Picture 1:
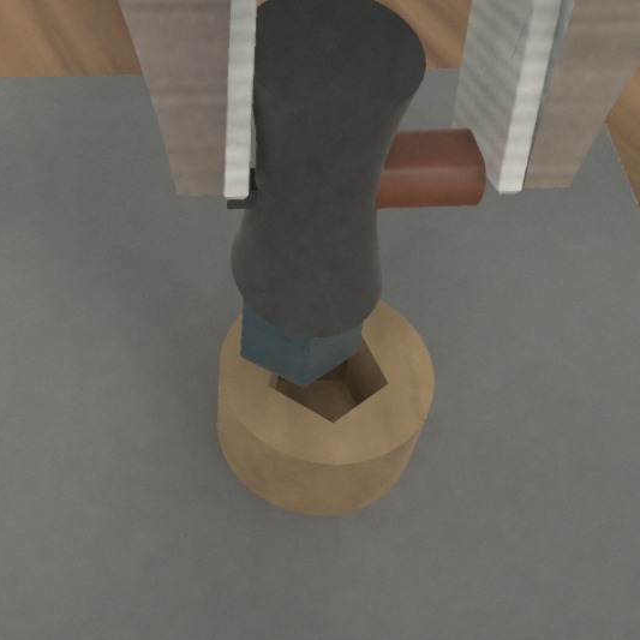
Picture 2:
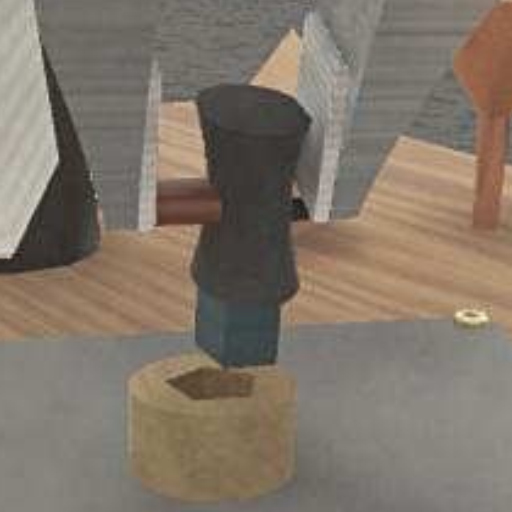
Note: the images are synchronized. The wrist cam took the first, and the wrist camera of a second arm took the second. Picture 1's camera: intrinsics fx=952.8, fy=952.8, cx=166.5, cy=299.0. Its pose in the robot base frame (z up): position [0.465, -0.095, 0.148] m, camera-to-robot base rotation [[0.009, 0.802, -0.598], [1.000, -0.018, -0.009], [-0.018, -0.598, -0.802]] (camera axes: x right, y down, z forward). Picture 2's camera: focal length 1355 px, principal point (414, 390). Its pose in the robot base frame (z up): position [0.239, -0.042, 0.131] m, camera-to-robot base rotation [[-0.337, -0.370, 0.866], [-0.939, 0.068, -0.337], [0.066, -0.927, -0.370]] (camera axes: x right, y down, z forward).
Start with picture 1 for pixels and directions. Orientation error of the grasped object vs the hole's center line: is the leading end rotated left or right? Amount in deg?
Right, 2 degrees

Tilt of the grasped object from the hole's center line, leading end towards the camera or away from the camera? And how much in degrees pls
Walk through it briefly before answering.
Leading end at (296, 343)
30 mm back along its center line: (325, 93)
If it were straight, that would be at (331, 127)
The difference has a component of 36.1 px away from the camera
At about 8.56 px/mm, that's 36.1 / 8.56 = 4.2 mm
Its top leans asin(4.2 / 30) = 8° that way, so its leading end points towards the camera
So: Towards, 8 degrees

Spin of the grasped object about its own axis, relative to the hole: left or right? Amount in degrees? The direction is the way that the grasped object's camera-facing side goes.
Right, 1 degree

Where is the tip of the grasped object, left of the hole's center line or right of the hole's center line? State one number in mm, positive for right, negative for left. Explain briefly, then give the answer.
Leading end at (296, 343), hole at (326, 368)
Gap along the axis ≈ 4.8 mm
Pushed straight in, it lands at (292, 367)
Its miss has a component of 33.4 px left
Scale that way ≈ 9.44 px/mm
Offset = 33.4 / 9.44 = 3.5 mm
So: -3.5

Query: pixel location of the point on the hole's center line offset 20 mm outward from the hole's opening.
(351, 248)

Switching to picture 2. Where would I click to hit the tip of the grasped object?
(240, 349)

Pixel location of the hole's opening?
(213, 383)

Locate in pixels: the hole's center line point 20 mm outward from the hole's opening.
(215, 242)

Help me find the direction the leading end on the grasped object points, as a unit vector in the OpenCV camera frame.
[-0.11, 0.86, 0.49]

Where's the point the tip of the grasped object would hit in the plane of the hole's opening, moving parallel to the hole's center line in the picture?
(240, 382)

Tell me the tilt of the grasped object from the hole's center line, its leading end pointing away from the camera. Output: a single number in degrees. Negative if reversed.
8

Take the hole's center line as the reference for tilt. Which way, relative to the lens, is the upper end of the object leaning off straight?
Toward the lens
